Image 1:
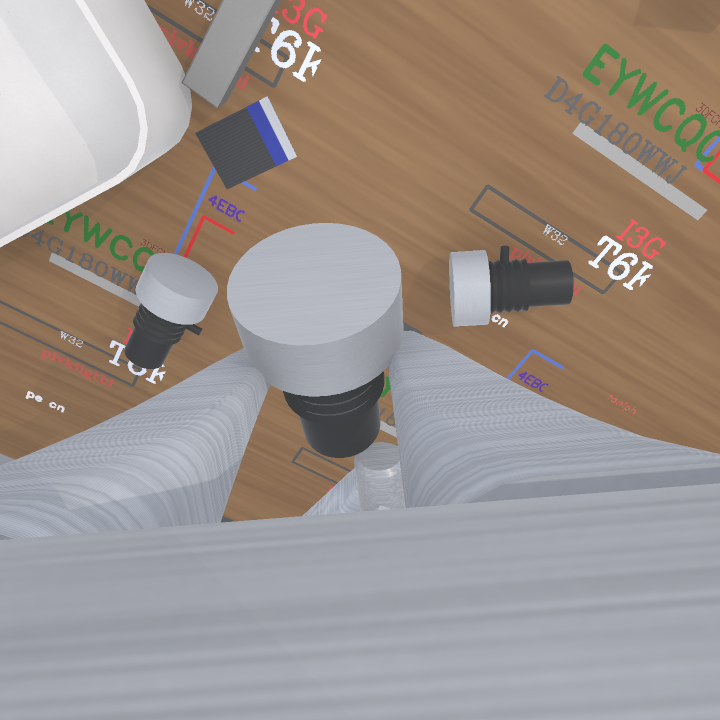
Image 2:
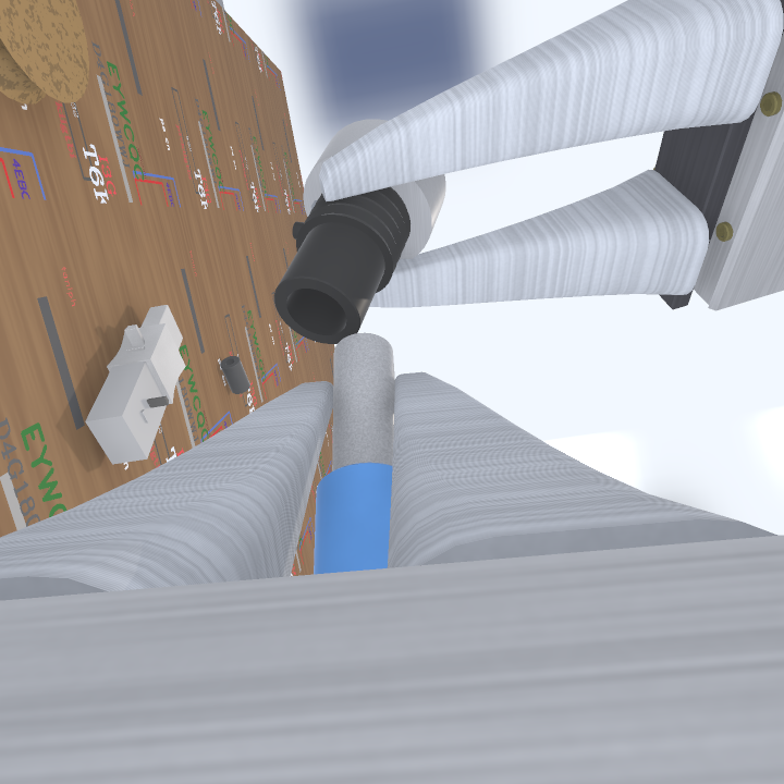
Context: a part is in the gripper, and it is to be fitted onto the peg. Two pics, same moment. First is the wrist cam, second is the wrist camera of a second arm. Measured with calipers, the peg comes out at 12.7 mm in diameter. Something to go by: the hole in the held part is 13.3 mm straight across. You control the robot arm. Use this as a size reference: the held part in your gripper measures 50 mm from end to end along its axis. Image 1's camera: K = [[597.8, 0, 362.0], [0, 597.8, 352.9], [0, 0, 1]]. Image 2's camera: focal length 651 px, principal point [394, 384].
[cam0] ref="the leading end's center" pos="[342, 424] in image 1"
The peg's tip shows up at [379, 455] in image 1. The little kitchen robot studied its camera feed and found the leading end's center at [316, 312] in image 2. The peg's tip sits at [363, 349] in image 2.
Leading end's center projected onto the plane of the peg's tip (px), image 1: [343, 435]
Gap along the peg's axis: 3.5 mm
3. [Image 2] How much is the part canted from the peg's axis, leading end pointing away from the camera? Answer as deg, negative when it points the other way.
+3
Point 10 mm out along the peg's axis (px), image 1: [376, 422]
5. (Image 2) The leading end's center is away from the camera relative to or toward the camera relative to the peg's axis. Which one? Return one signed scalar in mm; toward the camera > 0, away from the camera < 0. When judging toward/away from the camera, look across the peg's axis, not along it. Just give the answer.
+7.4
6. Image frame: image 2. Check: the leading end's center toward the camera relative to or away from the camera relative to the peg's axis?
Toward
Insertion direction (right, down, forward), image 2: [0.05, 0.76, -0.65]
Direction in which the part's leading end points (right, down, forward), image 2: [-0.27, 0.75, -0.60]
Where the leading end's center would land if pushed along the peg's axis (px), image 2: [316, 324]
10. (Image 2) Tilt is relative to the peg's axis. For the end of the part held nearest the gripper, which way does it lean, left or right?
right
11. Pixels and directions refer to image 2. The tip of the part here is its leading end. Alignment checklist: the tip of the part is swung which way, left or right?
left
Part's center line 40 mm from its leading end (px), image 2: [372, 201]
